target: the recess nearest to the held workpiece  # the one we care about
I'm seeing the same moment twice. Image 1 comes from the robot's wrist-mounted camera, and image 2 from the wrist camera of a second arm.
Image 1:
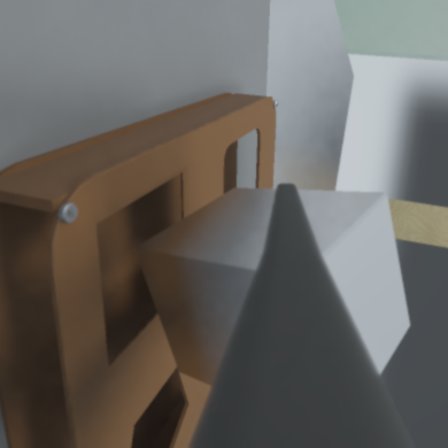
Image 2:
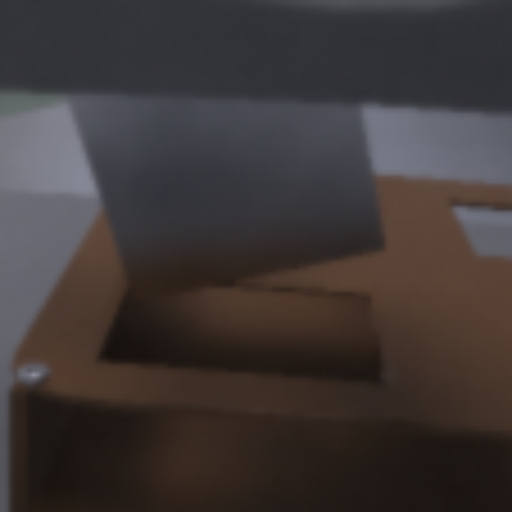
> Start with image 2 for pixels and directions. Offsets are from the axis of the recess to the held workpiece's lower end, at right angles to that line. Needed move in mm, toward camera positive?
-1.2 mm

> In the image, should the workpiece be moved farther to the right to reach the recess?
Yes

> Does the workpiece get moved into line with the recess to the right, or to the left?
right

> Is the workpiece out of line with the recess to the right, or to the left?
left

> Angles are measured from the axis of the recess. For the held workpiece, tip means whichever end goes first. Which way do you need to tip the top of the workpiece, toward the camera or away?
away

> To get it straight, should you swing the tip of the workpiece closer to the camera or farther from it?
closer

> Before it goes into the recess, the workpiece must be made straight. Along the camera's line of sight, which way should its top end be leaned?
Away from the camera

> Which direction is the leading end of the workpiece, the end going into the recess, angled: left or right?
right

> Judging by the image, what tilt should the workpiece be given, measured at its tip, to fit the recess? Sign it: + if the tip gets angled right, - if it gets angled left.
-14°

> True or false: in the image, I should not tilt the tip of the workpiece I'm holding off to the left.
False

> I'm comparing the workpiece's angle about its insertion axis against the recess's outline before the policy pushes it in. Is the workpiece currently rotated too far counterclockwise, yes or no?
Yes.

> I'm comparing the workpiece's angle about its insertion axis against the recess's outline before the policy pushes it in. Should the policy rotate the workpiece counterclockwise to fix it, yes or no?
No.

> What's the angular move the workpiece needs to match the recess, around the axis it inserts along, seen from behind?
6 degrees clockwise
